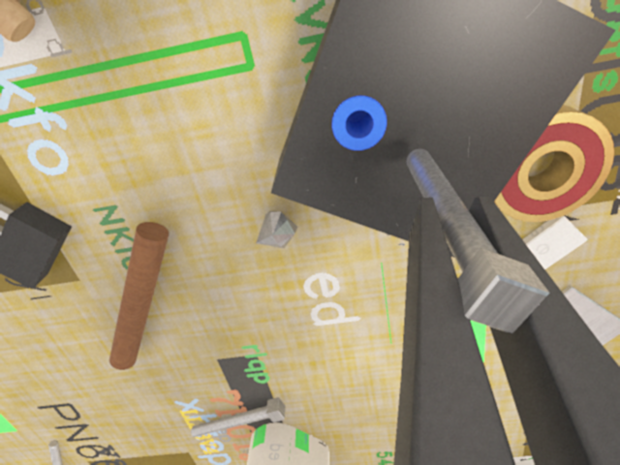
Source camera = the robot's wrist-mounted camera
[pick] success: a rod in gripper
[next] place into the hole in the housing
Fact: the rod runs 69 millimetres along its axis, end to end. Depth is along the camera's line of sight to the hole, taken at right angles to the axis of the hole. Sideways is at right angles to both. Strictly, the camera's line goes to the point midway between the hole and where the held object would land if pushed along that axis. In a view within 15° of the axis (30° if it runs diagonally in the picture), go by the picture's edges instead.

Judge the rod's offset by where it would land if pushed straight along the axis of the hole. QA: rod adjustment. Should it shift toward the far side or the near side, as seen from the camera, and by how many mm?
Near side, 16 mm
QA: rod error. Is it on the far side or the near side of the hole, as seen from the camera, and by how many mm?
Far side, 16 mm
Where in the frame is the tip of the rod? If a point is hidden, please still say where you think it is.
x=417, y=159
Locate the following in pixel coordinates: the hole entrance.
x=359, y=124
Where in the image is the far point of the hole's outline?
x=365, y=137
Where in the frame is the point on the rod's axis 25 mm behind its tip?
x=438, y=193
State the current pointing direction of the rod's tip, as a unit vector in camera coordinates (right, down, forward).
[0.02, -0.53, 0.85]
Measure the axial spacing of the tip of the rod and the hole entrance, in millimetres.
9
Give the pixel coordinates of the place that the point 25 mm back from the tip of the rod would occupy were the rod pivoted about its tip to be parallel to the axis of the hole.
x=437, y=193
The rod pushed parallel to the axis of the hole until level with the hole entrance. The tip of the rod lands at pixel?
x=412, y=149
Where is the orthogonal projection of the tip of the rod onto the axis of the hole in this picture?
x=361, y=133
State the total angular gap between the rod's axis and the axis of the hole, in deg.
0
